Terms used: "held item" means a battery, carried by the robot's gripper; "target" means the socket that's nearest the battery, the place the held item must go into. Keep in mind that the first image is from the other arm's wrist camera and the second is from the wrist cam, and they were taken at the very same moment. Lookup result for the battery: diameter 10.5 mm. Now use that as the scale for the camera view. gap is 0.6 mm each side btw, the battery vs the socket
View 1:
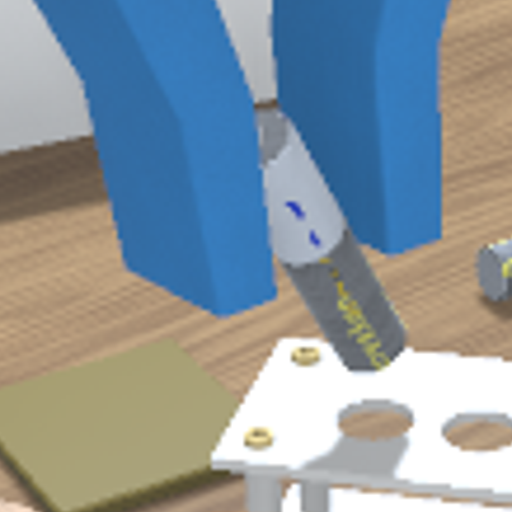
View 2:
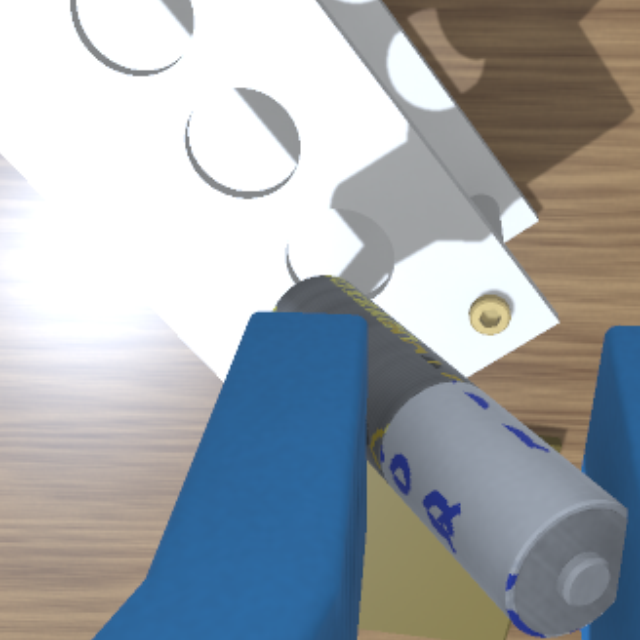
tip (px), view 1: (373,345)
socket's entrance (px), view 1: (375,419)
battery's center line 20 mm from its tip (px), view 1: (322,258)
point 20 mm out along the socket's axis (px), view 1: (370,295)
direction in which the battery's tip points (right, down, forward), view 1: [0.30, 0.48, 0.83]
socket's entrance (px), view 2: (340,259)
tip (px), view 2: (316,324)
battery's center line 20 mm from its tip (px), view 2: (409,412)
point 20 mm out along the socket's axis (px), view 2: (322,358)
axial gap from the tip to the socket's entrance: 10.9 mm
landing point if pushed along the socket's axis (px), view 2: (326,273)
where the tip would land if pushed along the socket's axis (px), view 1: (375,411)
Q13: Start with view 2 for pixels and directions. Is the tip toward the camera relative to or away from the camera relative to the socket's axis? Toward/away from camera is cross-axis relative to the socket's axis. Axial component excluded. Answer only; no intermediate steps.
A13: away
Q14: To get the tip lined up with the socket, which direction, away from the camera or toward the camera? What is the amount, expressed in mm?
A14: 2.0 mm toward
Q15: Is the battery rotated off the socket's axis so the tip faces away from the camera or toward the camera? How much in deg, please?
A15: 12° away
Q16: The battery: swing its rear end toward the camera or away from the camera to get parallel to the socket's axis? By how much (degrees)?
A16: 12° away
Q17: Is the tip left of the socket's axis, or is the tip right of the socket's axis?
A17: left
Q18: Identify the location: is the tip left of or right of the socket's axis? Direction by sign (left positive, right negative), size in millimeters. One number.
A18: 1.1
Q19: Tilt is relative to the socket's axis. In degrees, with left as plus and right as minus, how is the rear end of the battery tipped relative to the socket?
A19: -26°
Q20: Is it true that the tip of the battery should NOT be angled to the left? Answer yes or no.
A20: yes
